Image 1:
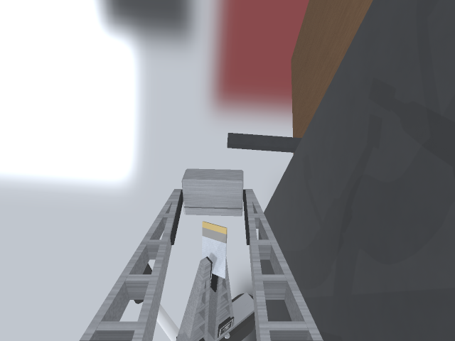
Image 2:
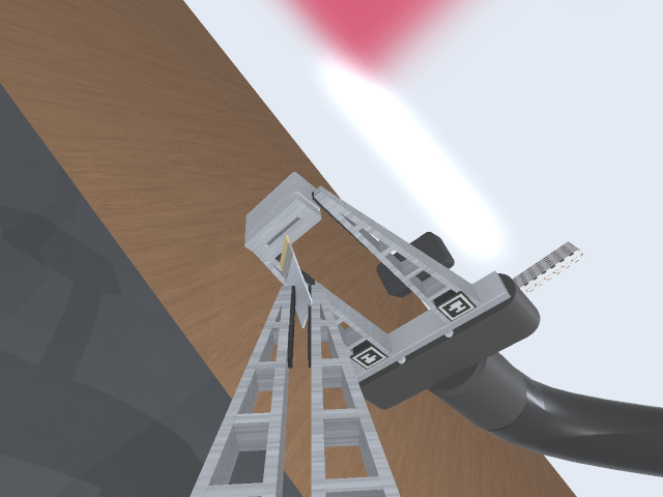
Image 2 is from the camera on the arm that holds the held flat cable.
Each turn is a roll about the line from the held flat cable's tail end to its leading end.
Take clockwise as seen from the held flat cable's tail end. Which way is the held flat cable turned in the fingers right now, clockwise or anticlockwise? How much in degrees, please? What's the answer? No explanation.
Clockwise, 13°
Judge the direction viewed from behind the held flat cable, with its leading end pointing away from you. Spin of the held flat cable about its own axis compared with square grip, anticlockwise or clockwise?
Clockwise
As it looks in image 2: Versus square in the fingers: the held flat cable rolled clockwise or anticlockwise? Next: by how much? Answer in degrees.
Clockwise, 13°
